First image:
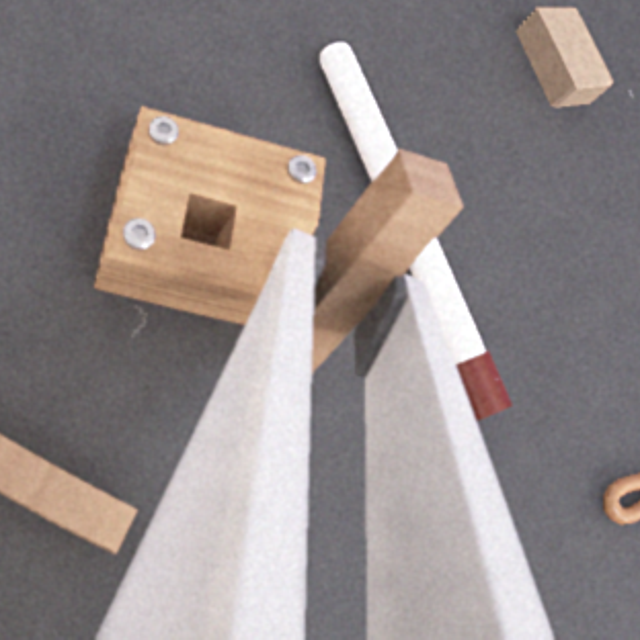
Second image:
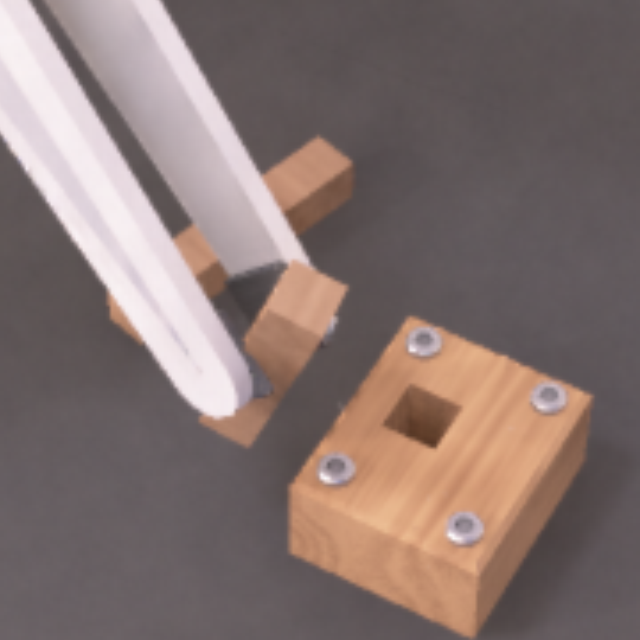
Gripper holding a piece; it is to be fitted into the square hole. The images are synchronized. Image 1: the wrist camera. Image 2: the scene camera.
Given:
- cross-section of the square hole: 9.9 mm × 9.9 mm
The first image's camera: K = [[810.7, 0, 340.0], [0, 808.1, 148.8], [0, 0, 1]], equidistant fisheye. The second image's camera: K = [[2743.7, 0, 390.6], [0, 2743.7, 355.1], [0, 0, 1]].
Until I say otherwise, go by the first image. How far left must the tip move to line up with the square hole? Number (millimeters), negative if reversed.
13.3

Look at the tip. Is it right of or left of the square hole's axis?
right

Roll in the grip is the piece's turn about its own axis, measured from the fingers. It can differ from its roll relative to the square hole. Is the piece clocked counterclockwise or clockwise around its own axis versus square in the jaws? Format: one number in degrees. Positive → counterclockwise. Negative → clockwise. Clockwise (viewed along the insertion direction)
21.3

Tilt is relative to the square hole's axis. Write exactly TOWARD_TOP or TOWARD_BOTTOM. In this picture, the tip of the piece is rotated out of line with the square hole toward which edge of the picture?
TOWARD_BOTTOM

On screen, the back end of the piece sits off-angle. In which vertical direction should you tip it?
Down

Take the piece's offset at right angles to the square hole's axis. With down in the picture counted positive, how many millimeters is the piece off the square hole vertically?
27.4 mm

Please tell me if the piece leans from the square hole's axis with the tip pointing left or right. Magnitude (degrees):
9.6° left

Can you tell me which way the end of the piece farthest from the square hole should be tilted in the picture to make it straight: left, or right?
Left

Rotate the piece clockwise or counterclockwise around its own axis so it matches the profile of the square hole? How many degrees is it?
7.4° clockwise

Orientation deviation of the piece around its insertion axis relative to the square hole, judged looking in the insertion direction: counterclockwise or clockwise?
counterclockwise

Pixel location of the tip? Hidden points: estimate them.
(273,362)

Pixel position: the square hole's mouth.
(209,221)

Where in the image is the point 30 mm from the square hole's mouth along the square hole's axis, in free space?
(251,150)

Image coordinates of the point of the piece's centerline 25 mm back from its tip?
(342,283)

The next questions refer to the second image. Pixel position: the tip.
(235,411)

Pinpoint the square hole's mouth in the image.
(422,416)

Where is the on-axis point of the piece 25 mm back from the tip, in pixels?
(268,358)

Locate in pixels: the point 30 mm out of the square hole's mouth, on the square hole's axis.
(428,300)

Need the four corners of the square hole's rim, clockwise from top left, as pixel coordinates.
(410,383), (463,407), (435,449), (381,425)

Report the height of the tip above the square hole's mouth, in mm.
2.5

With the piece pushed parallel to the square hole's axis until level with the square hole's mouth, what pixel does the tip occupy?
(235,421)

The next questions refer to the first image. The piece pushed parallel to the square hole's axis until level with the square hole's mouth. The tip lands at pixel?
(269,365)
